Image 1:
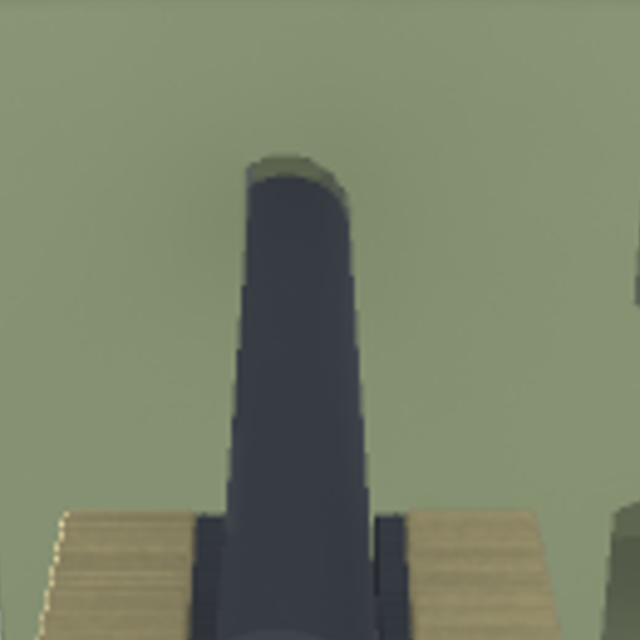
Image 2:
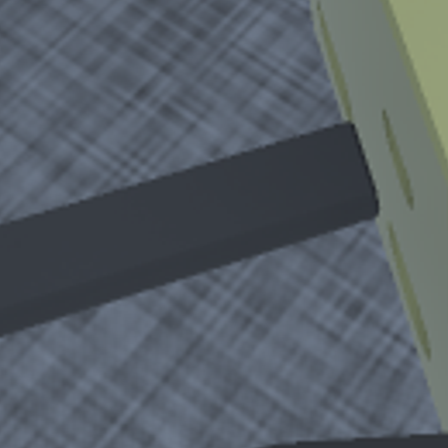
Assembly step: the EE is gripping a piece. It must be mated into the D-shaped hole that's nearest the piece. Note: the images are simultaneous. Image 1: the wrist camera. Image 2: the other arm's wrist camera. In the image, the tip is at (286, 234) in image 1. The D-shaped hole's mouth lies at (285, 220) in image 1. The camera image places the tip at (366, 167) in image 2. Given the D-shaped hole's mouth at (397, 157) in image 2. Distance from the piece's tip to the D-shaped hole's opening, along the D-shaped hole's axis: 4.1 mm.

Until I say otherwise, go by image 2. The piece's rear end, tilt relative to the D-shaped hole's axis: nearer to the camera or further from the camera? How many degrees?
0°
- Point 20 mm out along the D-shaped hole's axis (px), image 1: (283, 292)
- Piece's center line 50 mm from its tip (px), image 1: (282, 453)
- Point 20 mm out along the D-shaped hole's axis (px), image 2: (245, 204)
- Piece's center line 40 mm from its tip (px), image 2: (50, 265)
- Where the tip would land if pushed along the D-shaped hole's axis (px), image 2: (397, 158)
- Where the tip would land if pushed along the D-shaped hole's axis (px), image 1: (287, 220)
